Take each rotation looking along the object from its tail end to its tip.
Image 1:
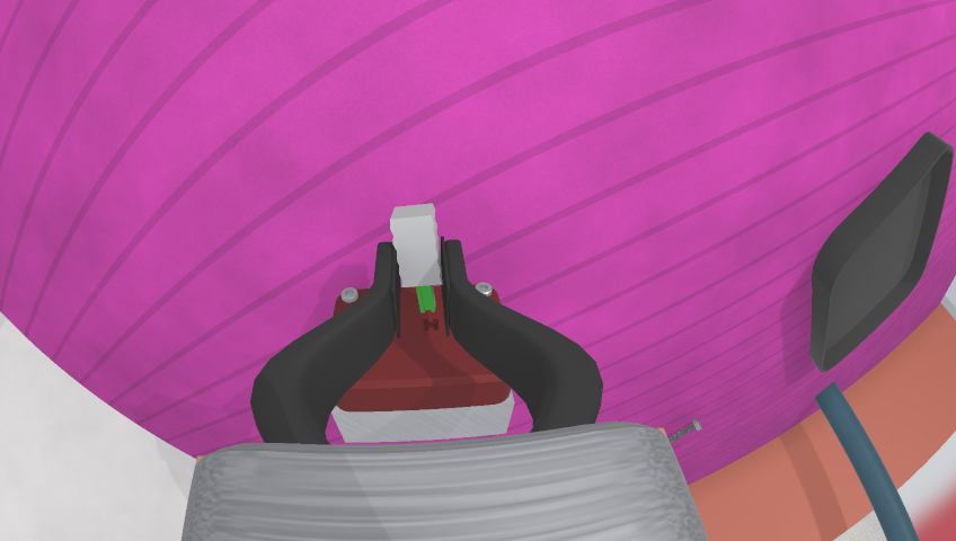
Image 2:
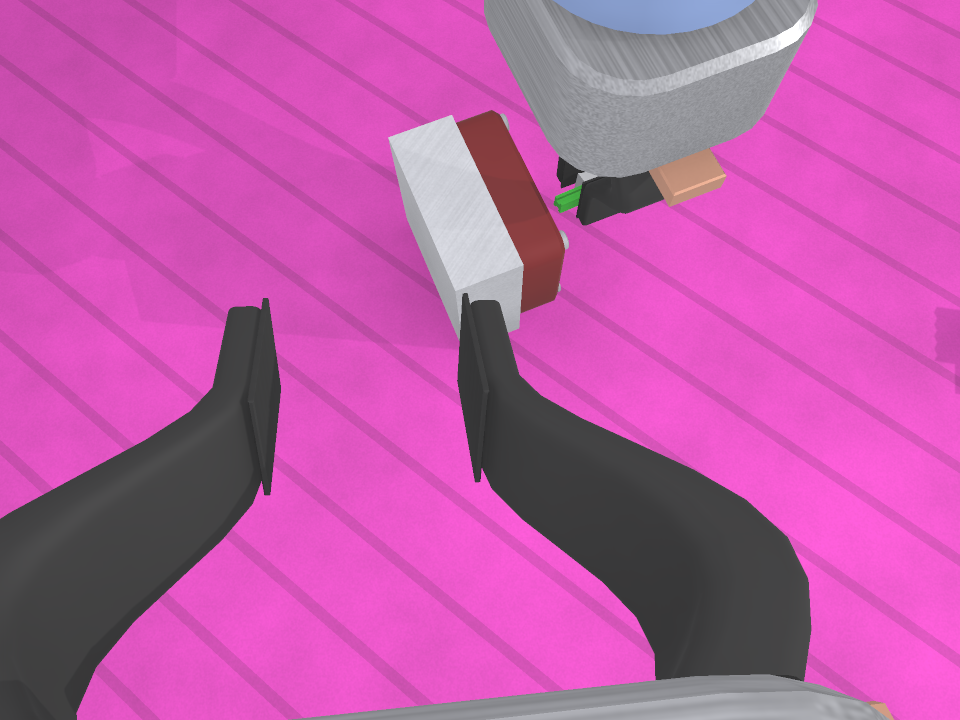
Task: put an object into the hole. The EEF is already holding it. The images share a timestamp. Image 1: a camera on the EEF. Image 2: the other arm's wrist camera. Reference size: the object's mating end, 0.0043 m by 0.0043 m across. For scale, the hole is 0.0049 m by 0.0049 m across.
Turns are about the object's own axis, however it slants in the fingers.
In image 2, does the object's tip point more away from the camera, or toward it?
Toward
